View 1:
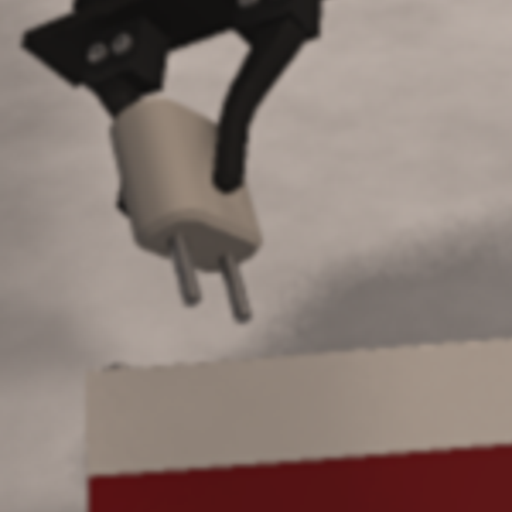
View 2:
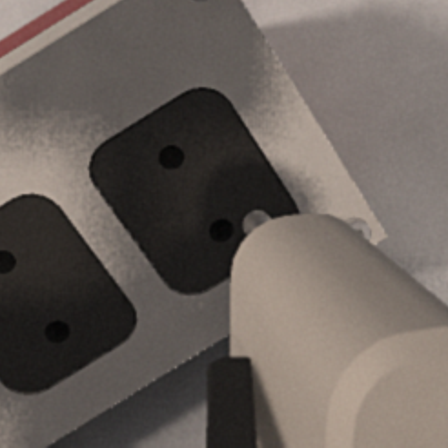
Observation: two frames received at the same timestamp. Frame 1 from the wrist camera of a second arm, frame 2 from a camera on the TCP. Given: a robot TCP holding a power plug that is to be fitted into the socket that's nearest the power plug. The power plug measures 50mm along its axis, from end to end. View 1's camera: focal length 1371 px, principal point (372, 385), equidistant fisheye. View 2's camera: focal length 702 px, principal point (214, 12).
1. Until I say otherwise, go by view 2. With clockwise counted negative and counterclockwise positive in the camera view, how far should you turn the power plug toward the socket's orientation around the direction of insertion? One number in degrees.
+33.0°

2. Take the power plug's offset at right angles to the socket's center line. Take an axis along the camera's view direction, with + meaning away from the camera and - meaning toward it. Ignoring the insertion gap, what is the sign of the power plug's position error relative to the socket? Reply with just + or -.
+

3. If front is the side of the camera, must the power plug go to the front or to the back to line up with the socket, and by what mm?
To the front, 2 mm.

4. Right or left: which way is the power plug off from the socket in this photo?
It's off to the right.

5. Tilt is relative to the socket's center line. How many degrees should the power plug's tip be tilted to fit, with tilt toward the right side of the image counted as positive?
10.0°

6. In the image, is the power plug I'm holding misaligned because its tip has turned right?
No

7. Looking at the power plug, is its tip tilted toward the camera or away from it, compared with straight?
away

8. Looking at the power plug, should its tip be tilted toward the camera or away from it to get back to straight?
toward

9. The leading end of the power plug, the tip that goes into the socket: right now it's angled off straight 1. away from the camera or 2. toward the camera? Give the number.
1
